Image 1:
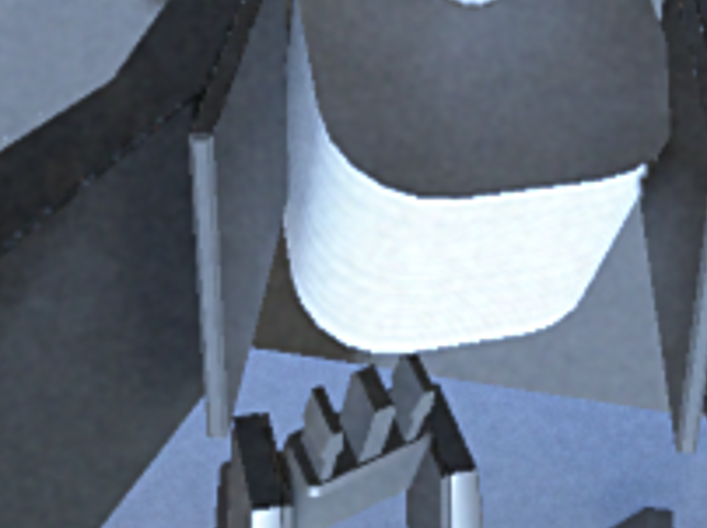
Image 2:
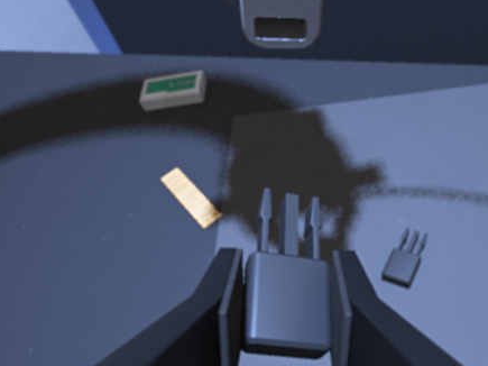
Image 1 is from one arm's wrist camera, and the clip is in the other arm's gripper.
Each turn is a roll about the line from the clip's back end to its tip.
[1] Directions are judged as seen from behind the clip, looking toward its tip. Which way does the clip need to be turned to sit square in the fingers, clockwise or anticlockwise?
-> Anticlockwise
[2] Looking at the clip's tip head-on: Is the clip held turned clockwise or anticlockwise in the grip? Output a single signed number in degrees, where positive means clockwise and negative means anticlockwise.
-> -15
